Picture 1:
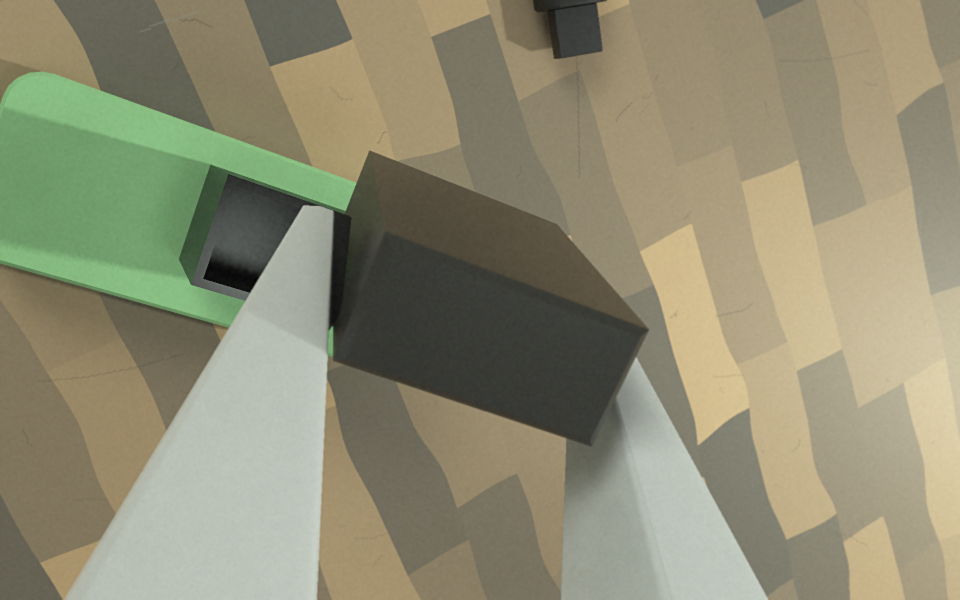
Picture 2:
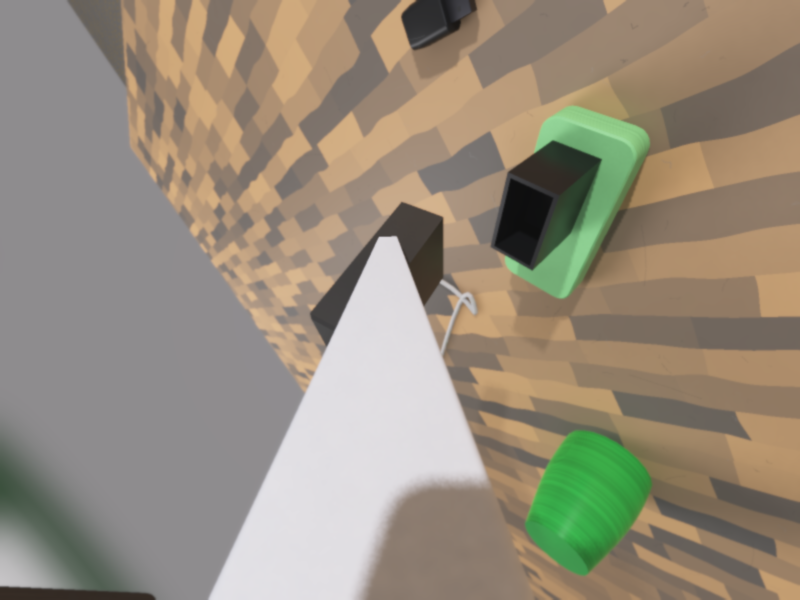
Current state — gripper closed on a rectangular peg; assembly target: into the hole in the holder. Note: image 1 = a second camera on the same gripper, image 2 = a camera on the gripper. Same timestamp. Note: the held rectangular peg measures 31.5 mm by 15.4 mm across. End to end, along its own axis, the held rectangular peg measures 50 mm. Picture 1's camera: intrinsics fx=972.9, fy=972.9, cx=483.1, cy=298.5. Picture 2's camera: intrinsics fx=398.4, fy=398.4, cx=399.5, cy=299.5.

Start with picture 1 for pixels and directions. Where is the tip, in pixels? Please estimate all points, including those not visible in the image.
(445, 231)
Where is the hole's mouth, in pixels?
(306, 260)
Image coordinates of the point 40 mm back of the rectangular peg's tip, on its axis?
(482, 317)
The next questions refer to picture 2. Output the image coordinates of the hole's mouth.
(520, 224)
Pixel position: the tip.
(425, 240)
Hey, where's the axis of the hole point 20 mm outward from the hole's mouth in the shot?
(491, 248)
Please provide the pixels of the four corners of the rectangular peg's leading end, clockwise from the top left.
(405, 202), (442, 216), (442, 273), (411, 260)
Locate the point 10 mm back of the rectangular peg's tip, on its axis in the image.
(410, 260)
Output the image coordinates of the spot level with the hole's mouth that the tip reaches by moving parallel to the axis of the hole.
(495, 189)
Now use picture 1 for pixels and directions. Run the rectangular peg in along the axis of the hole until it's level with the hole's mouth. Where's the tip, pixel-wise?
(376, 206)
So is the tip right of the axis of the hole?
yes
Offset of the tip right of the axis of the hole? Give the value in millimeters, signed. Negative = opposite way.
+14.2
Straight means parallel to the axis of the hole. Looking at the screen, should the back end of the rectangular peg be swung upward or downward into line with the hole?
upward
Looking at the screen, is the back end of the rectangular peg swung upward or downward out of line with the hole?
downward
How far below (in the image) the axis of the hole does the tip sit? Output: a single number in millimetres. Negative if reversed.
-10.0
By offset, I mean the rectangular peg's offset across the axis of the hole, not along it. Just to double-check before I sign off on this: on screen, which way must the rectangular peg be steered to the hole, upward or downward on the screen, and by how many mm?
Downward, 10.0 mm
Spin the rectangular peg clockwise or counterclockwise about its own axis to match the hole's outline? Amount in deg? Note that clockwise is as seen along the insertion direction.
0°
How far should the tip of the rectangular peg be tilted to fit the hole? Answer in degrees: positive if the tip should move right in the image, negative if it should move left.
-12°
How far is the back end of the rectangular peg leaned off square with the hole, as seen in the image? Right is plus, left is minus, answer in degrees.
-12°
